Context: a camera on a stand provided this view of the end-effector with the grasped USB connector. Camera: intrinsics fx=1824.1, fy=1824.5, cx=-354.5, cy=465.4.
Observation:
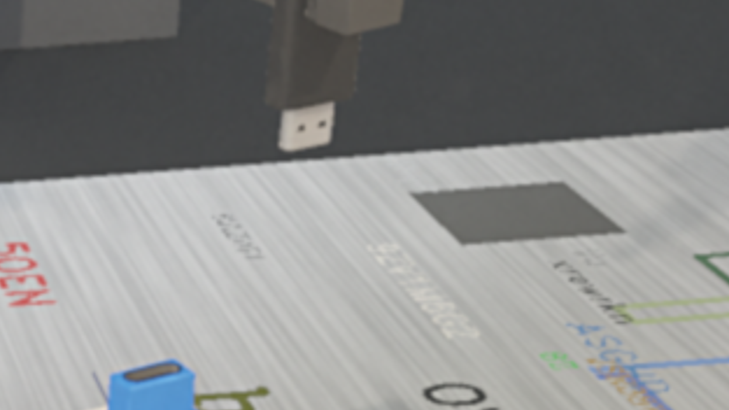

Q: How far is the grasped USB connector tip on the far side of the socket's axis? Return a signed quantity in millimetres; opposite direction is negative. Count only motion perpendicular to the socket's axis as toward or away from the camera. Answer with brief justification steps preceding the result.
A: Leading end at (304, 144), socket at (152, 372)
Gap along the axis ≈ 27.3 mm
Pushed straight in, it lands at (286, 307)
Its miss has a component of 73.6 px away from the camera
Scale that way ≈ 2.82 px/mm
Offset = 73.6 / 2.82 = 26.1 mm
Answer: 26.1
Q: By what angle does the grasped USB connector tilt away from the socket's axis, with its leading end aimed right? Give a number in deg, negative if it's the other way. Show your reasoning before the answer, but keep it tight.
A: Leading end at (304, 144)
10 mm back along its center line: (311, 81)
If it were straight, that would be at (311, 81)
The difference has a component of 0.5 px left
At about 7.06 px/mm, that's 0.5 / 7.06 = 0.1 mm
Its top leans asin(0.1 / 10) = 1° that way, so its leading end points right
Answer: 1
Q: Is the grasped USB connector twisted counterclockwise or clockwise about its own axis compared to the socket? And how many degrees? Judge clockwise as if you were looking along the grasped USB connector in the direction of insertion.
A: 1° clockwise
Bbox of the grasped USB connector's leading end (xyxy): [279, 138, 329, 150]
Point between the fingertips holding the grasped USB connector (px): (319, 7)
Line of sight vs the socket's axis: 63°
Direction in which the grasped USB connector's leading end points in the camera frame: [0.08, 0.87, 0.49]
